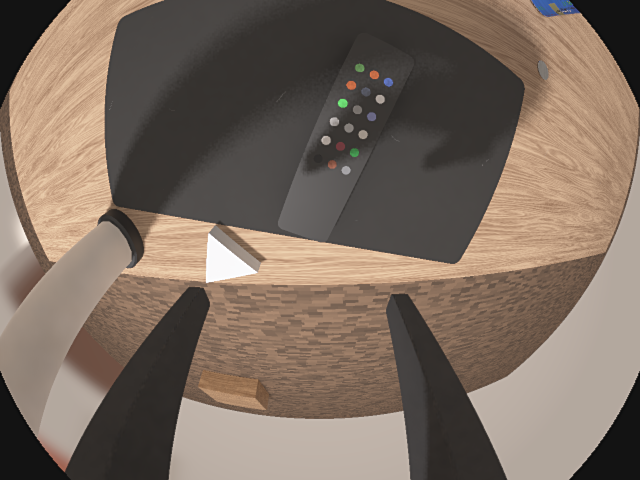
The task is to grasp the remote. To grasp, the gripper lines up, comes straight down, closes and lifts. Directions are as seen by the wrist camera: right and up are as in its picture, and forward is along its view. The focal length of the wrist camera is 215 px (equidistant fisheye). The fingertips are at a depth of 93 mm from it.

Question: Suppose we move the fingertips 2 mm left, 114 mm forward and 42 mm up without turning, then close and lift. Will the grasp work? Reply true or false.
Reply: false
